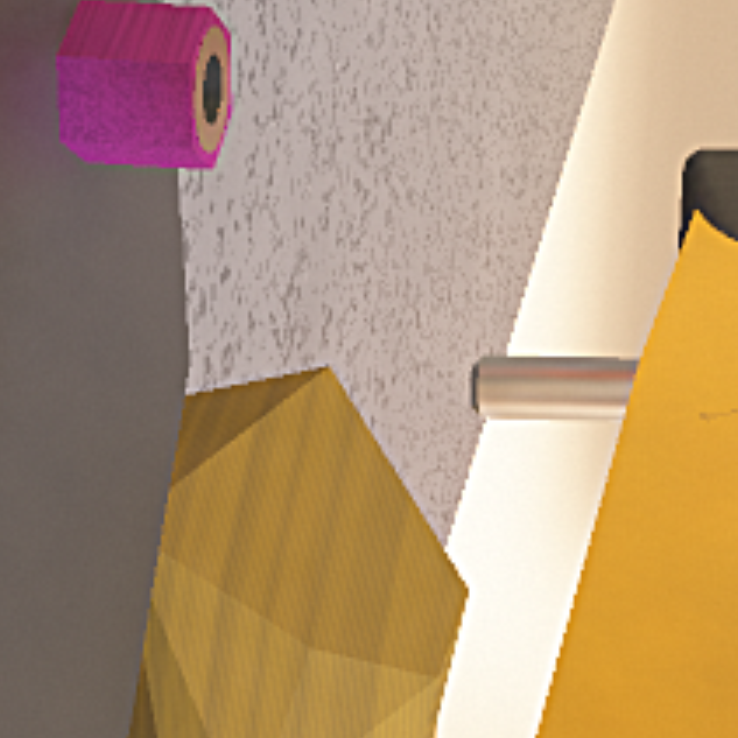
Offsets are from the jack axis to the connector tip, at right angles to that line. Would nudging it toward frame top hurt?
No
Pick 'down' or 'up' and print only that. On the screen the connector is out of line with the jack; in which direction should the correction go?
up
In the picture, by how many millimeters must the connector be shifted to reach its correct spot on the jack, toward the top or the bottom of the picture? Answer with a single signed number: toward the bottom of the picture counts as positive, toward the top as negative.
-17.9 mm
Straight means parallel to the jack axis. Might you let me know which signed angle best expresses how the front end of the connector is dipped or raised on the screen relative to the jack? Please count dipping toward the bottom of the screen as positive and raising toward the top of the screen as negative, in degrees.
+3°
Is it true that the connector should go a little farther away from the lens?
Yes
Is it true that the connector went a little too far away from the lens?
No
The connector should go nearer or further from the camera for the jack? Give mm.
Further, 3.3 mm.
